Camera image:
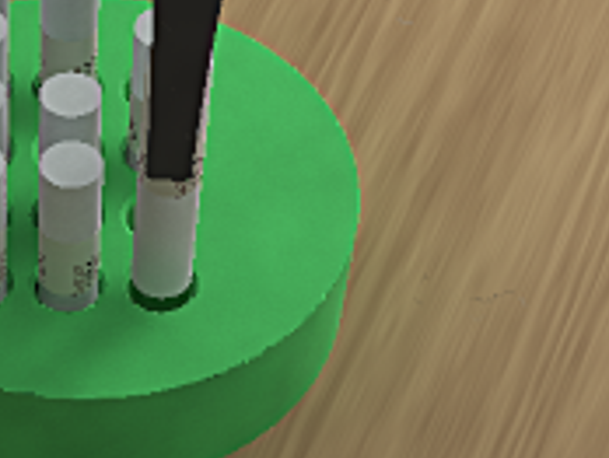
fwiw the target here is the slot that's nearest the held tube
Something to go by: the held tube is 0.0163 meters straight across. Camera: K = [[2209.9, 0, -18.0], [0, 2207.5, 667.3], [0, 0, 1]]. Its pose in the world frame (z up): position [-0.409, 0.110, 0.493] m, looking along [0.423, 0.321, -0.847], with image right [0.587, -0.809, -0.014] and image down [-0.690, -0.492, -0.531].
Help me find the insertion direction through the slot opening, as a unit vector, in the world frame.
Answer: [0.00, 0.00, -1.00]
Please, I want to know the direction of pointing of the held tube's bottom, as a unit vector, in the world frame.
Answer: [0.03, 0.02, -1.00]
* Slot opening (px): (160,283)
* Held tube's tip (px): (161,276)
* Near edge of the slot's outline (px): (158,308)
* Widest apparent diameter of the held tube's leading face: 54 px
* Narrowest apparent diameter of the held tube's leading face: 42 px
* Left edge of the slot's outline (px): (127,281)
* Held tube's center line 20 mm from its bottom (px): (165,227)
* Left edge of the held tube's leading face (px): (134,275)
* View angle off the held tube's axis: 40 degrees
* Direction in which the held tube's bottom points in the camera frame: [0.02, 0.50, 0.87]
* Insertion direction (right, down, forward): [0.01, 0.53, 0.85]
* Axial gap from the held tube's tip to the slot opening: 3 mm
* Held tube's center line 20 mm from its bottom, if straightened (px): (165,225)
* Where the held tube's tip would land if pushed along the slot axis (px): (160,283)
